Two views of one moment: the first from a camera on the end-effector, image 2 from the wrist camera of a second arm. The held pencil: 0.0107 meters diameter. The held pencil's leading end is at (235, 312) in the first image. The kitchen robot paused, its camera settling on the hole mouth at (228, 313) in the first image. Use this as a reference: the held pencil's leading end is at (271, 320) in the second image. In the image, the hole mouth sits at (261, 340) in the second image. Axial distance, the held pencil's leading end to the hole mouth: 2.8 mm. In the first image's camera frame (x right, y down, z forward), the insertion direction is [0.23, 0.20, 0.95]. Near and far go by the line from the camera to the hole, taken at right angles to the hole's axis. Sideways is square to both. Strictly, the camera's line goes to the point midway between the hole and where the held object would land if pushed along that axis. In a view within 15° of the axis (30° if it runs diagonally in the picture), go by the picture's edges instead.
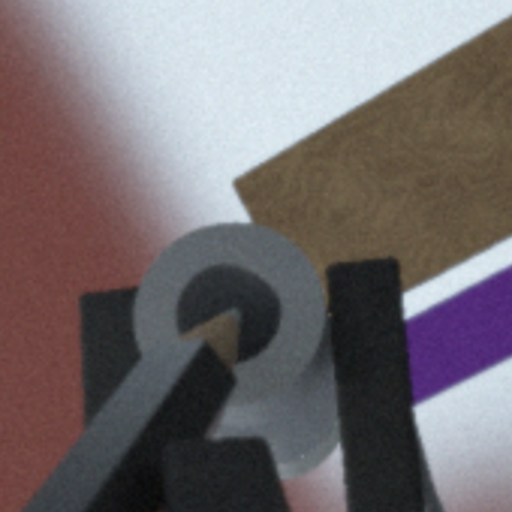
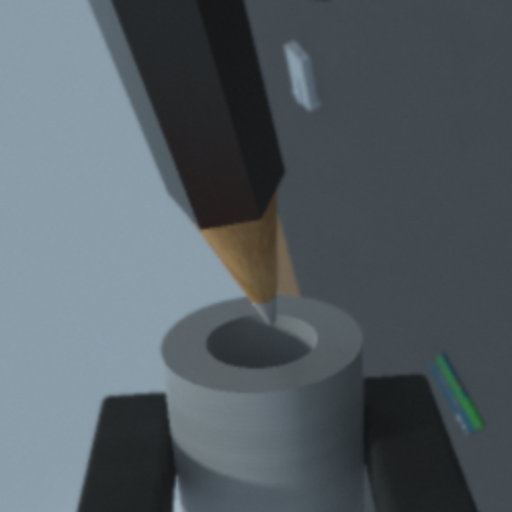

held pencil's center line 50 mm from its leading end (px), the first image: (119, 483)
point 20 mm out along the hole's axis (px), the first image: (203, 263)
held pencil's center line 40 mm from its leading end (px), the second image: (185, 57)
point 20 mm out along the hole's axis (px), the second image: (249, 167)
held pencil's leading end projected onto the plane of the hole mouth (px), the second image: (272, 342)
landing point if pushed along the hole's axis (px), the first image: (238, 319)
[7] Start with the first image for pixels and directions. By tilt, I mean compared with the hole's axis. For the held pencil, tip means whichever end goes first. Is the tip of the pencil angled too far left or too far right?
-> Too far right
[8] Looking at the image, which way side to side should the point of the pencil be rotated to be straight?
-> Left
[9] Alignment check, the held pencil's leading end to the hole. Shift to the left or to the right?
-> left
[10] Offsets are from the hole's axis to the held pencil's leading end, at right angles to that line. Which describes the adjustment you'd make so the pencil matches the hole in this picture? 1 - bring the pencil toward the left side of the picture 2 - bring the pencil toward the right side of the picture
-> 1
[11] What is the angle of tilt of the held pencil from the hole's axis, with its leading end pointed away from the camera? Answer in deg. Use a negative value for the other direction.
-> 28
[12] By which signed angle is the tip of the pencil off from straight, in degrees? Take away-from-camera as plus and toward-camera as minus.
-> +28°
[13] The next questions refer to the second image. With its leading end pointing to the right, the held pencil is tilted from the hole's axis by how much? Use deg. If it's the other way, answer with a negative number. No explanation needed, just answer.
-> 8
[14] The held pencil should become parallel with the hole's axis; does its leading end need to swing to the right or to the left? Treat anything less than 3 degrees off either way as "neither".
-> left
